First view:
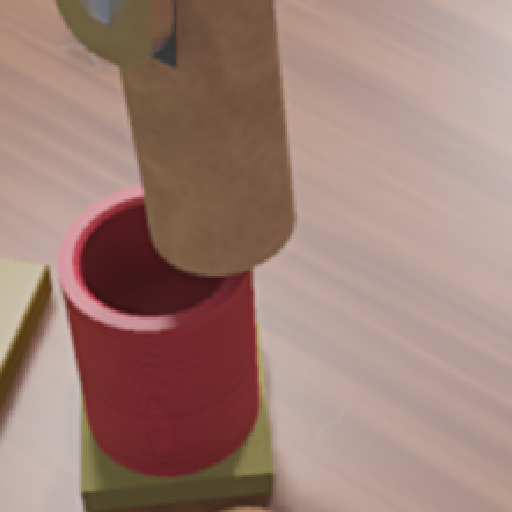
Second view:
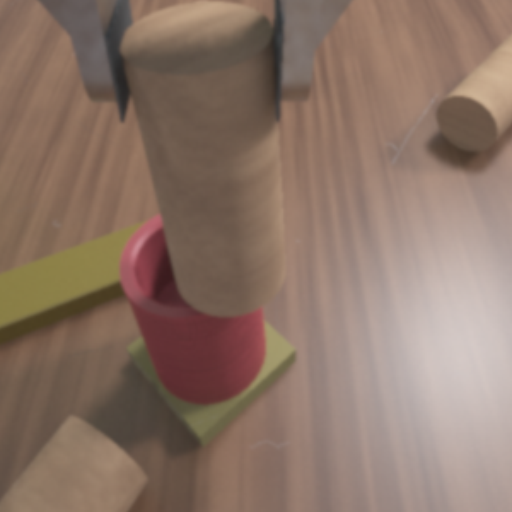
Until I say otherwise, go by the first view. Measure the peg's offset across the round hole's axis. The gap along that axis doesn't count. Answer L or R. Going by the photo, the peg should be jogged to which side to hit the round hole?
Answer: L
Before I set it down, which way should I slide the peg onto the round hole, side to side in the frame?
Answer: Left
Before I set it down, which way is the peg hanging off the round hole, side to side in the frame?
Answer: Right
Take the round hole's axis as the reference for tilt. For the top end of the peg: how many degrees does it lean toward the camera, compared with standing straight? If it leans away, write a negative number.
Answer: -3°
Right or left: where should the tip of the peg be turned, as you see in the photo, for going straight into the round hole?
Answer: left
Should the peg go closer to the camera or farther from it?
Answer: Closer
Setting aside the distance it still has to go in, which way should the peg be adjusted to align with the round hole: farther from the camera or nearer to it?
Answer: Nearer
